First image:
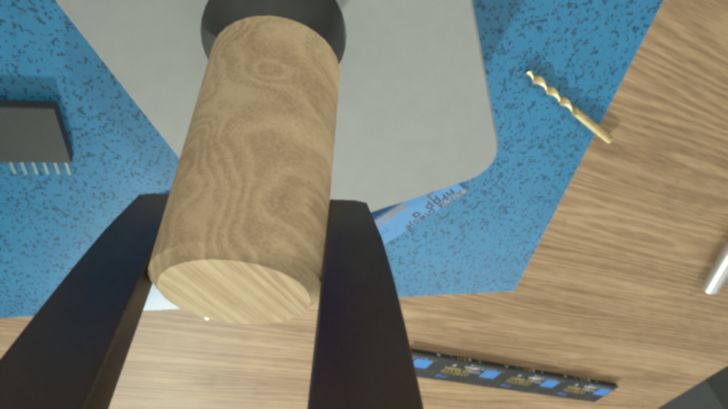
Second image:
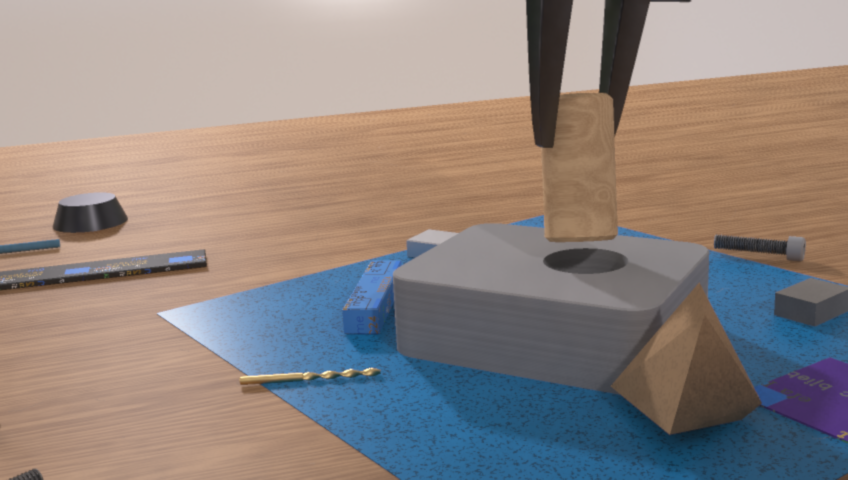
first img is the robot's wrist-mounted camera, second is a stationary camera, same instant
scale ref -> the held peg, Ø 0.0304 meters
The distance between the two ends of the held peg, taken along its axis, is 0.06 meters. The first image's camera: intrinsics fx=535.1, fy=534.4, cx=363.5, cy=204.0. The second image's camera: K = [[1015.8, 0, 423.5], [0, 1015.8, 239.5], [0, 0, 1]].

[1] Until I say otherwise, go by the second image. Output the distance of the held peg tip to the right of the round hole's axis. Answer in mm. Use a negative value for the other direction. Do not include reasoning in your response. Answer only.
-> -2
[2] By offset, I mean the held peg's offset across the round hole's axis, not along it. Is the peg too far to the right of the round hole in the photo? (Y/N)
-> N
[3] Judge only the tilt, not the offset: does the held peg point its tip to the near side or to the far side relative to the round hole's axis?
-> near side
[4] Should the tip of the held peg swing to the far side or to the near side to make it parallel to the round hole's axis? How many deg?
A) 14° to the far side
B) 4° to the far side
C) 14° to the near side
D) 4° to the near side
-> A
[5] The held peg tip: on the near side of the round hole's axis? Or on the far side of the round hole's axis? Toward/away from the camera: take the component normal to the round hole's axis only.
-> far side
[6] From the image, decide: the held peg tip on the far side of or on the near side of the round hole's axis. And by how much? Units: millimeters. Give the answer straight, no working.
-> 1 mm to the far side
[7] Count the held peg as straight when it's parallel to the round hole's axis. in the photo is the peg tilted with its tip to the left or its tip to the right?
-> right
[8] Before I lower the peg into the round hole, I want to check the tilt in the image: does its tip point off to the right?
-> Yes
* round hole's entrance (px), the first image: (275, 39)
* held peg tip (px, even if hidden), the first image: (277, 64)
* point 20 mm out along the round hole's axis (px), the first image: (277, 82)
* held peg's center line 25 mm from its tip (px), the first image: (262, 143)
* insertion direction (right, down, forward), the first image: [-0.14, -0.70, 0.70]
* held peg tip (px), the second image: (581, 240)
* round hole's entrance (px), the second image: (585, 260)
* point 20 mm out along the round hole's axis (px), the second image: (585, 214)
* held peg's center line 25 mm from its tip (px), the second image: (578, 180)
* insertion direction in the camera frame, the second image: [0.05, 0.96, 0.28]
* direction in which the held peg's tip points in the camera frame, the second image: [0.04, 1.00, 0.03]
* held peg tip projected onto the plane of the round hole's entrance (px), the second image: (581, 259)
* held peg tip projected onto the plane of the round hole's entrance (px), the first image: (276, 47)
